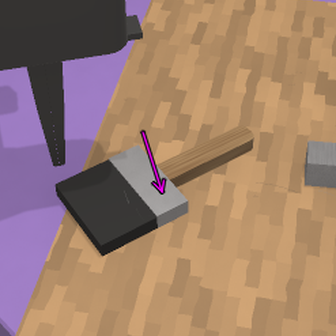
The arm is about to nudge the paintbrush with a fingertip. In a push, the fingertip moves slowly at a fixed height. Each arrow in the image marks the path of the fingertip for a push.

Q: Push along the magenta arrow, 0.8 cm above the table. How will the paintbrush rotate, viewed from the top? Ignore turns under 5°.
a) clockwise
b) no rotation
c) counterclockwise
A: a

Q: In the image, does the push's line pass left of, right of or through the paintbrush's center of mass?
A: Right of it

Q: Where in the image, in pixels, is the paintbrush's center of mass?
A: (148, 185)

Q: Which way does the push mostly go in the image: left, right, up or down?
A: down

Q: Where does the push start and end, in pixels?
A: From (142, 132) to (162, 191)
